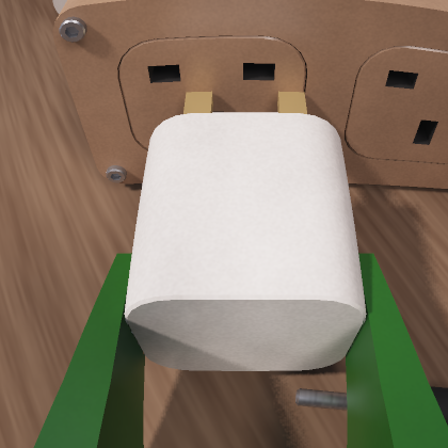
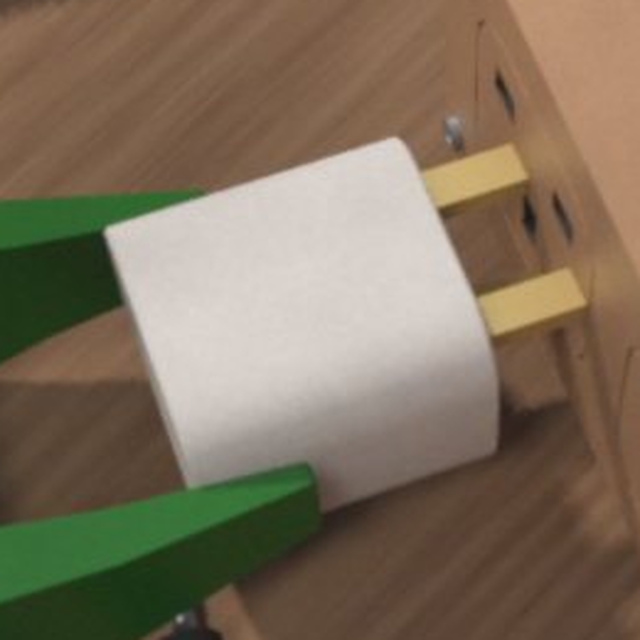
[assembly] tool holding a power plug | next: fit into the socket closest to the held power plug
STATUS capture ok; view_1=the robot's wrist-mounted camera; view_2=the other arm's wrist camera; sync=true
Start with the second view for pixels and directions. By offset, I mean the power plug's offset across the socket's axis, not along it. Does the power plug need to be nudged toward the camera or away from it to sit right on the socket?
Toward it

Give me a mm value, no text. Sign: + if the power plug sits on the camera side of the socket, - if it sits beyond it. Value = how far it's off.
-2.6

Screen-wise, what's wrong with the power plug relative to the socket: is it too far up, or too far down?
It's too far down on the screen.

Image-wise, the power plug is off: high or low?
Low
